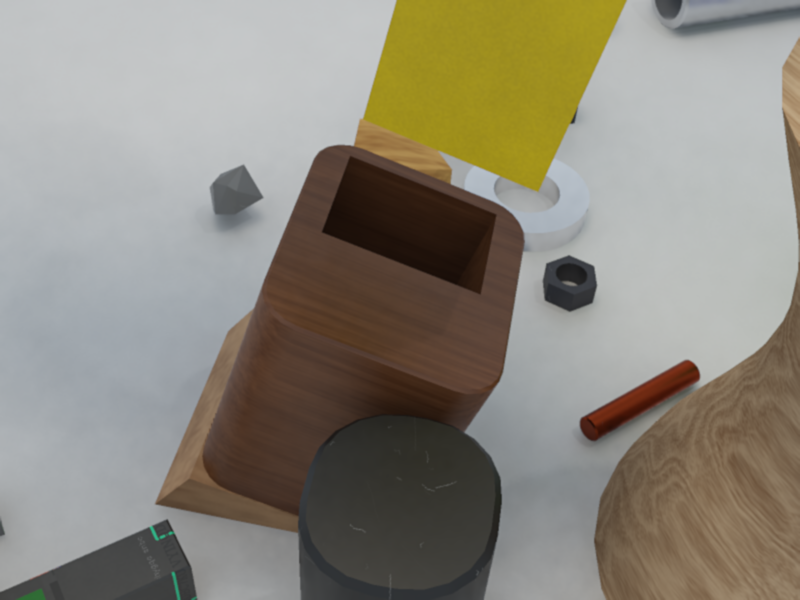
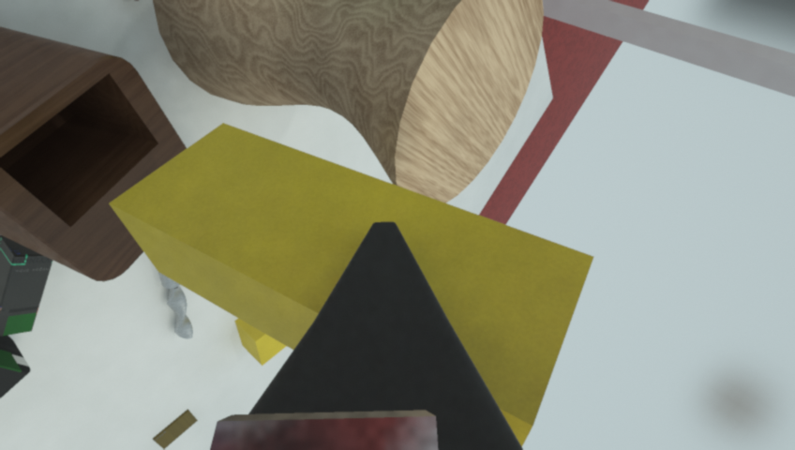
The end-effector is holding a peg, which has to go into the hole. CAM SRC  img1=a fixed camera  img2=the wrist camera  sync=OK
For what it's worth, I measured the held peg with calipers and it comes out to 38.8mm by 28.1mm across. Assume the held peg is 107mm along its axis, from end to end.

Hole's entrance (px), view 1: (413, 222)
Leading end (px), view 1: (467, 120)
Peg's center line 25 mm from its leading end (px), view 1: (505, 19)
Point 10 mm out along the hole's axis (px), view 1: (427, 194)
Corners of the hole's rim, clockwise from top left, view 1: (350, 155), (496, 214), (480, 294), (321, 232)
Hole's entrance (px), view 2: (89, 151)
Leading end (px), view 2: (191, 196)
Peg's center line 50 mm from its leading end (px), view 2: (327, 260)
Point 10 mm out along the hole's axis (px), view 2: (112, 159)
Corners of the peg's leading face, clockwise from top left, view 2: (108, 203), (223, 122), (250, 192), (158, 272)
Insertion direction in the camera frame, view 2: [-0.90, -0.30, 0.31]
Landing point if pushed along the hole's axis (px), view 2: (101, 163)
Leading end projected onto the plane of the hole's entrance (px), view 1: (409, 238)
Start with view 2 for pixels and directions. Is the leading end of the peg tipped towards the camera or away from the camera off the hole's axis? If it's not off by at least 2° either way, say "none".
Away
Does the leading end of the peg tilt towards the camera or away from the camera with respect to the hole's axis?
Away
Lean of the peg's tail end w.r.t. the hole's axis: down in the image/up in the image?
Down
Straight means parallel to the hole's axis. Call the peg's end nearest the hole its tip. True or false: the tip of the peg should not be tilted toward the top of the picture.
True
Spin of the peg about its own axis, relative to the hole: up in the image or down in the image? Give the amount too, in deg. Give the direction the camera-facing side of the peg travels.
Up, 7.3°
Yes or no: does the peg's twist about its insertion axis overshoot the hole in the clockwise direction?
Yes
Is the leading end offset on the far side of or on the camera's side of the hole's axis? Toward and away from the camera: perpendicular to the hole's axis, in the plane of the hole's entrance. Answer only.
Far side
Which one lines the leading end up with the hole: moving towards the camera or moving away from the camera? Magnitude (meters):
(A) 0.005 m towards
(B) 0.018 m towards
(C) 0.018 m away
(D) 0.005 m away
A
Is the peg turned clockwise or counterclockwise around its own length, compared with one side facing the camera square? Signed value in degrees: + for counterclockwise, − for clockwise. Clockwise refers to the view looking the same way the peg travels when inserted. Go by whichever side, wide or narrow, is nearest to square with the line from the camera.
-29.5
